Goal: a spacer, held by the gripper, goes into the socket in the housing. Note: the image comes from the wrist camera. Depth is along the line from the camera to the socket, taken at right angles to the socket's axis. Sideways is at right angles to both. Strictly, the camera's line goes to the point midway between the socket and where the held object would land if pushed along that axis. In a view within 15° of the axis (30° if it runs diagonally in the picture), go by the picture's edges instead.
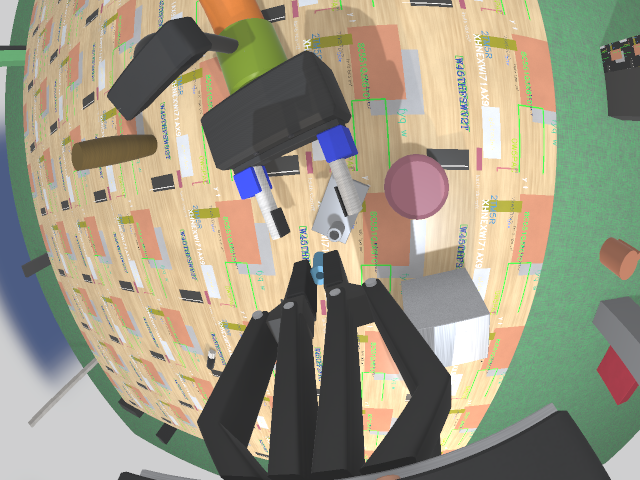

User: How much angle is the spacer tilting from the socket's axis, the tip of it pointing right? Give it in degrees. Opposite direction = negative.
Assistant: -11
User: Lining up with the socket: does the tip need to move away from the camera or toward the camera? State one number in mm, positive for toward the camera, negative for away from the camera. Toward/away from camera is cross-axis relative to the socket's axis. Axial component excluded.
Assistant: -15.2
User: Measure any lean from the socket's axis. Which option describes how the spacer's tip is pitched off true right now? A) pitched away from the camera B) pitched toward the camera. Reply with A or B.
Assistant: A
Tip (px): (320, 257)
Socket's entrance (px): (334, 235)
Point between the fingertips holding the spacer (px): (319, 269)
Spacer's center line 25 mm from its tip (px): (320, 275)
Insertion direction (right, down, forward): [0.22, -0.35, 0.91]
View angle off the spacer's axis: 23°
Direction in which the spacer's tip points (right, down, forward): [0.00, -0.34, 0.94]
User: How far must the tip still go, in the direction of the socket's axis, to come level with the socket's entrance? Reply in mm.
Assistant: Unclear from this far: roughly 78 to 105 mm. A closer look would help.
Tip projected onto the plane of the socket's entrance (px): (339, 220)
